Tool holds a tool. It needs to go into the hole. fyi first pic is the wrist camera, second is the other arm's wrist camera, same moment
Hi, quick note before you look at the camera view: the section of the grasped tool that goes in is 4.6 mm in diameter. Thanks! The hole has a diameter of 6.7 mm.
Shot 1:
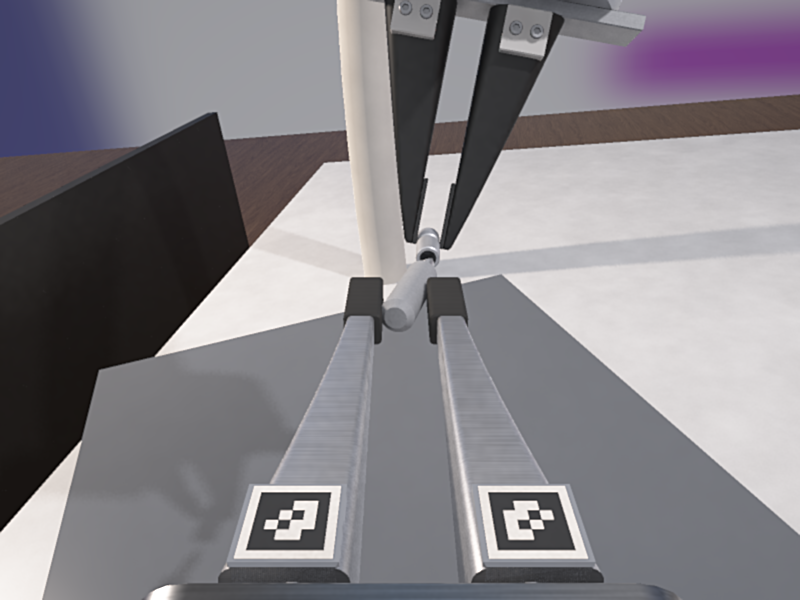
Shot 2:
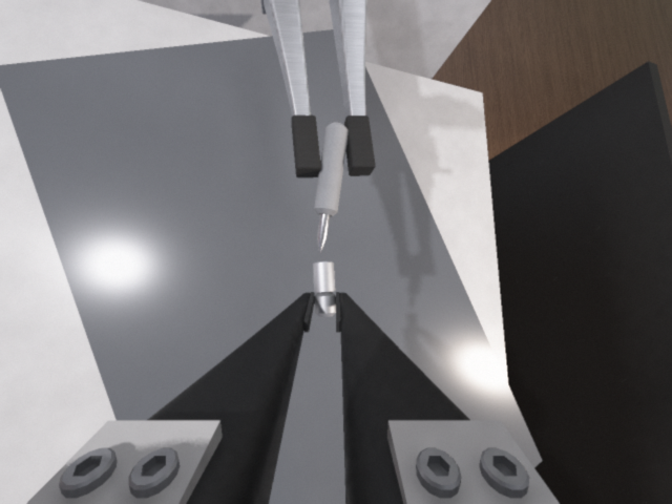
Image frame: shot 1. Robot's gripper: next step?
Swing the tool's rear end 10° to the right and 6° further from the camera, pivoting on its tip. Shift the tool 1.5 mm to the left and 1.4 mm further from the camera. Then guide it straight in.
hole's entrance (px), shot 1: (427, 258)
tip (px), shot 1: (431, 259)
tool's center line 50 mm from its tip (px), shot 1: (402, 306)
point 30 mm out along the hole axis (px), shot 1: (427, 291)
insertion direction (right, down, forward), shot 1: [0.04, -0.45, 0.89]
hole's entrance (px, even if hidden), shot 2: (323, 262)
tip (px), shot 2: (319, 252)
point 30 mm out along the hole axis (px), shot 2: (319, 199)
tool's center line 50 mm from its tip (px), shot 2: (334, 146)
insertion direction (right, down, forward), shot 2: [0.06, 0.99, -0.14]
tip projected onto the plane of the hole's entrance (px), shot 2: (320, 262)
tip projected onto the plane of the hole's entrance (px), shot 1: (431, 254)

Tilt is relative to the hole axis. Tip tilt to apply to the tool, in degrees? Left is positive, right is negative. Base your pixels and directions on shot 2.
-11°

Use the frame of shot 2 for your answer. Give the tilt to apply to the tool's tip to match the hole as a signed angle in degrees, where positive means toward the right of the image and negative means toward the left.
+11°

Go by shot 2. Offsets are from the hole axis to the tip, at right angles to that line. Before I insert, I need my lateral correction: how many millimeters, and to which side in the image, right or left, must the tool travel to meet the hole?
1.3 mm, right

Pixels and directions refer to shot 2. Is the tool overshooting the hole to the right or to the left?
left

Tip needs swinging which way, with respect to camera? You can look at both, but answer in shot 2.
Toward the camera.

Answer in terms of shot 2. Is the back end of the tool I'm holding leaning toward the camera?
Yes.
